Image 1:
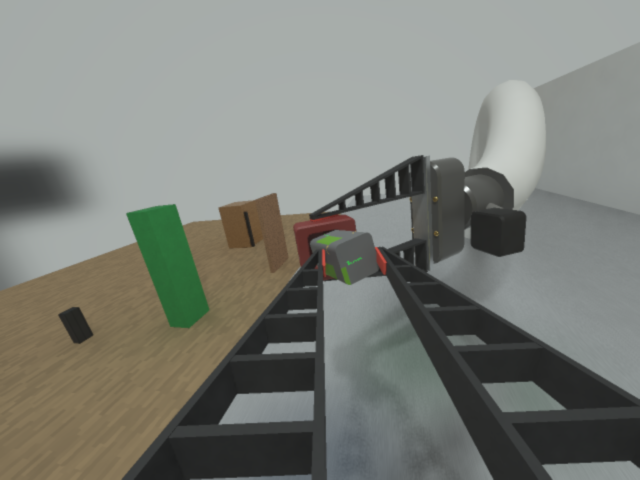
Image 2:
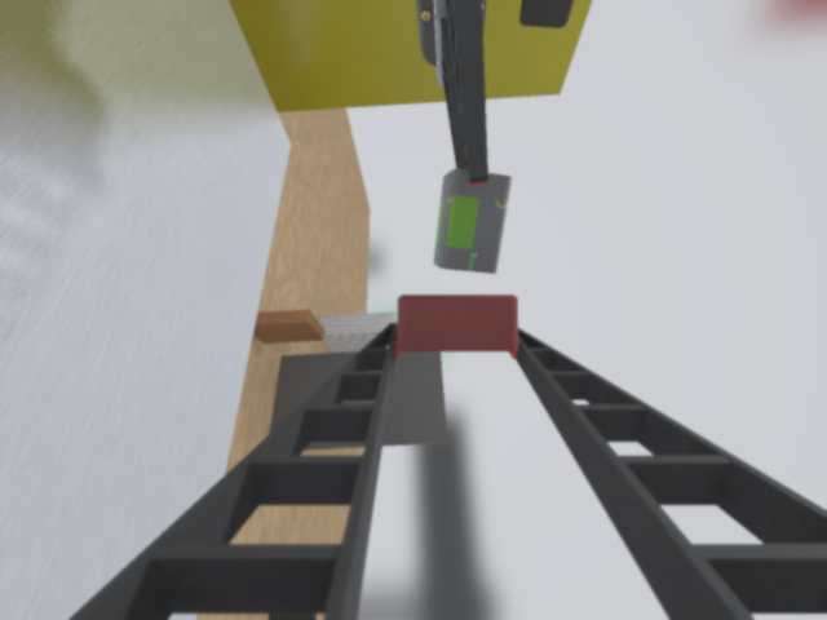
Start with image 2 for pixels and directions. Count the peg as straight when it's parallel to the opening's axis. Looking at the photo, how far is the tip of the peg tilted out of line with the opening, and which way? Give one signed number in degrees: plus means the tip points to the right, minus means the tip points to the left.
-8°

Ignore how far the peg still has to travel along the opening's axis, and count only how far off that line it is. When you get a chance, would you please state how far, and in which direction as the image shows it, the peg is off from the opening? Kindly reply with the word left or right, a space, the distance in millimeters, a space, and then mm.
right 2.0 mm

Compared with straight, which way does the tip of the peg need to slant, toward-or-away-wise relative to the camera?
Toward the camera

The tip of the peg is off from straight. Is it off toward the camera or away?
away
